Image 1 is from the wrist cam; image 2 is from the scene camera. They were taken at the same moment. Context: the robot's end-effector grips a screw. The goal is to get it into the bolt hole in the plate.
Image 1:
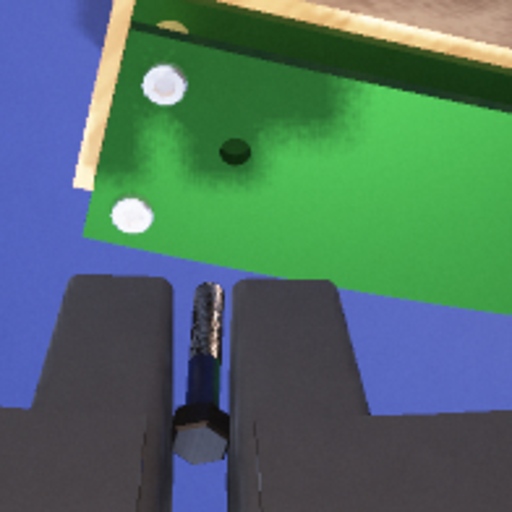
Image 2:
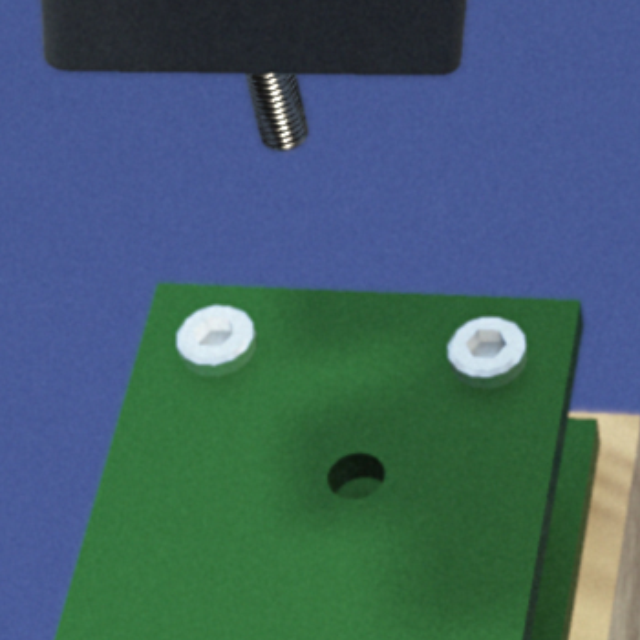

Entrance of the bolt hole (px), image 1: (235, 152)
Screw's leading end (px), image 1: (209, 293)
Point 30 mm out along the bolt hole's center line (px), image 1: (240, 301)
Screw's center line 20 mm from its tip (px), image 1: (200, 435)
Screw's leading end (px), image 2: (284, 135)
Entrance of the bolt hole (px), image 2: (356, 476)
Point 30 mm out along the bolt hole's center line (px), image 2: (279, 160)
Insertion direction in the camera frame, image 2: [0.07, 0.65, 0.76]
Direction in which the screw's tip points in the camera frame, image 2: [0.07, 0.67, 0.74]
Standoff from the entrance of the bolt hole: 29.0 mm
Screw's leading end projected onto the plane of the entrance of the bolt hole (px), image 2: (357, 439)
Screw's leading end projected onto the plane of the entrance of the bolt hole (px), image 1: (210, 150)
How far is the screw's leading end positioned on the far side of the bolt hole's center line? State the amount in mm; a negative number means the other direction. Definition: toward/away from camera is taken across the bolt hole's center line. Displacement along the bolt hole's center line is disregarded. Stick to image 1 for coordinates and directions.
-0.3
